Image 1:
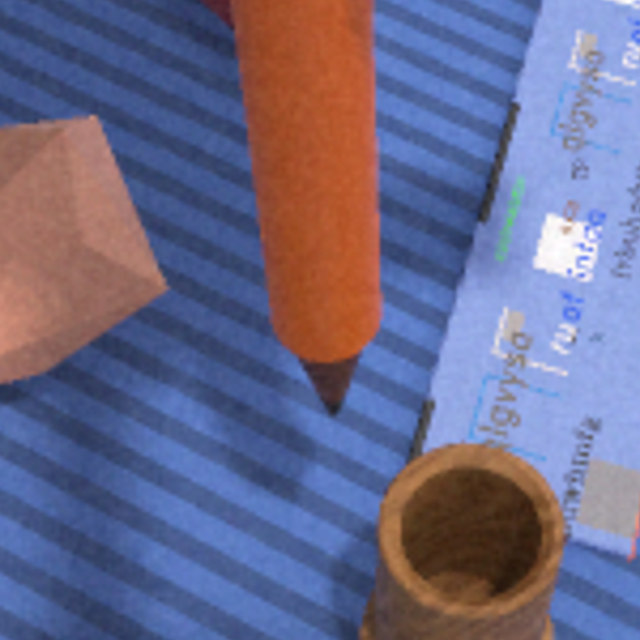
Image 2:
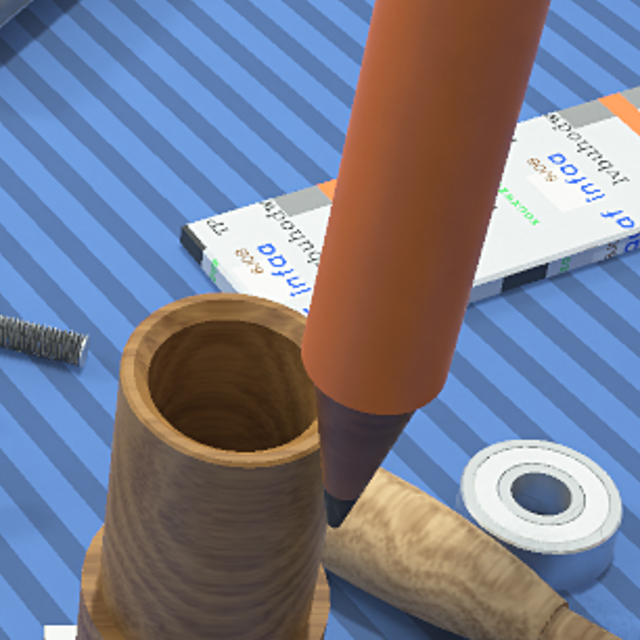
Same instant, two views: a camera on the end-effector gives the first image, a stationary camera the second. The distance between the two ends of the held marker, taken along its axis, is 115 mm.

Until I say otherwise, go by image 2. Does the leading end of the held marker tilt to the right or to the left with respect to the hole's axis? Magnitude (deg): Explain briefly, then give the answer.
Leading end at [334, 522]
50 mm back along its center line: [419, 172]
If it were straight, that would be at [403, 167]
The difference has a component of 16.7 px to the right
At about 11.96 px/mm, that's 16.7 / 11.96 = 1.4 mm
Its rear end leans asin(1.4 / 50) = 2° that way, so its leading end points to the left
Final answer: left, 2°

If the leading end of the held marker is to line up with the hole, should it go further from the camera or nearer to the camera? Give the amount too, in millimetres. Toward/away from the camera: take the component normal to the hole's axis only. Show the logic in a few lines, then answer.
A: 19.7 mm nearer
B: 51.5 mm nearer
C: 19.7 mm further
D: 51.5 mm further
Image 2: leading end at [334, 522], hole at [236, 374]
Image 1: leading end at [333, 412], hole at [471, 526]
Let g be the gap along the axis, d the offset away from image 2's camera, and s the offset to the right in image 2
s ≈ 12.1 mm
In image 2 it looks -12.9 mm out along the axis: 0.66 g + 0.75 d - 0.02 s = -12.9
In image 1 it looks 11.9 mm out along the axis: 0.42 g - 0.8 d - 0.43 s = 11.9
Solving: g = 3.2 mm, d = -19.7 mm
Final answer: C

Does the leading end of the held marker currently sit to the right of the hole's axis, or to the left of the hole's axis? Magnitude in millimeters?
right, 12.1 mm
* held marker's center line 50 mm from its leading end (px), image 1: [317, 195]
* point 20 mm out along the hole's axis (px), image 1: [480, 455]
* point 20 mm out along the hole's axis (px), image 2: [255, 246]
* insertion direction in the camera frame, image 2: [0.04, 0.74, 0.67]
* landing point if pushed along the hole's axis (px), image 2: [329, 544]
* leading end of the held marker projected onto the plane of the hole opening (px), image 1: [334, 424]

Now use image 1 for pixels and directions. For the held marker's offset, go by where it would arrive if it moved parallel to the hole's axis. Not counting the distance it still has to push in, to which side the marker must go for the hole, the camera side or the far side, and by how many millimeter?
To the camera side, 13.5 mm.
